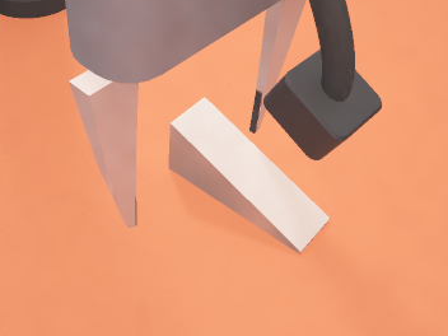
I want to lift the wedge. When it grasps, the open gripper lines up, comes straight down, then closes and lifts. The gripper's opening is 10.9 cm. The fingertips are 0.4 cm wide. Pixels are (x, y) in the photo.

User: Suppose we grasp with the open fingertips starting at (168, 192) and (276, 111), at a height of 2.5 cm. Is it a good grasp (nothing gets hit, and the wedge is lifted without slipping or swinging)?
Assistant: Yes.
